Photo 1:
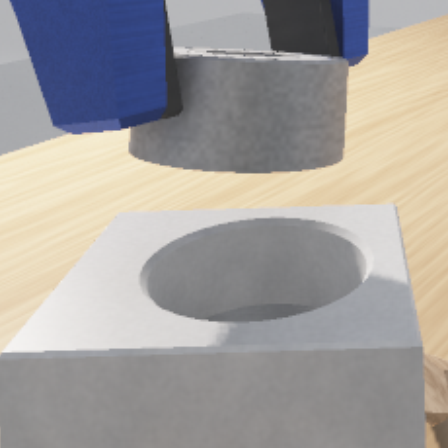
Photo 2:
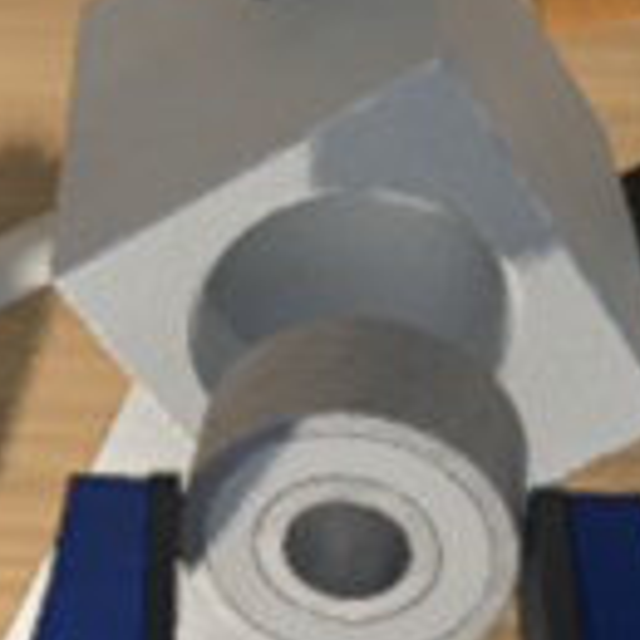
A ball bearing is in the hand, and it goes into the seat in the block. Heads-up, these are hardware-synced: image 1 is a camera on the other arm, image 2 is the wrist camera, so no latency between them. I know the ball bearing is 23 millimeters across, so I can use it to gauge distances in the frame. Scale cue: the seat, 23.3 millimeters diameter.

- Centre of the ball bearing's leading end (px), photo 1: (238, 151)
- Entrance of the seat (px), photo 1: (258, 261)
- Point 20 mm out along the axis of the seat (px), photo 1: (252, 76)
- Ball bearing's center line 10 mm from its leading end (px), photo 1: (244, 58)
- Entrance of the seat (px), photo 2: (355, 331)
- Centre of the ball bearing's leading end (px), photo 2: (363, 454)
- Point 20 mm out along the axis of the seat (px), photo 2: (368, 504)
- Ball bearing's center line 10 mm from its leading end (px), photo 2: (347, 545)
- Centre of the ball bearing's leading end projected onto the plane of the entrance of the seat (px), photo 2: (355, 356)
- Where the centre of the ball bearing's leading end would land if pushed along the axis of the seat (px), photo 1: (242, 257)

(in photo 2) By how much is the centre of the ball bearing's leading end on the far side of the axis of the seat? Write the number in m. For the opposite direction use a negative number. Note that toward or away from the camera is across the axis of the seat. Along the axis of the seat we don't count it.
0.0022

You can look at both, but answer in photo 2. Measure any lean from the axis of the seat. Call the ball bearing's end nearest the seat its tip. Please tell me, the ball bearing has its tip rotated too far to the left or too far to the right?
Too far to the right.

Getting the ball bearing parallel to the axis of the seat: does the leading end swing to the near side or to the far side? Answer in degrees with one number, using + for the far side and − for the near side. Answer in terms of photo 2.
-1

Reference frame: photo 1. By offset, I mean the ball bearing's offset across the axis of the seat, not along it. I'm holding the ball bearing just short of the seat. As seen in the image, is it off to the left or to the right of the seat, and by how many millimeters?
To the left, 1.8 mm

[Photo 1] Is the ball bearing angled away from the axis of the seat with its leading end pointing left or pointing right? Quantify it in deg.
6 deg left

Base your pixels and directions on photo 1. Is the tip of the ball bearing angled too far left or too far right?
Too far left
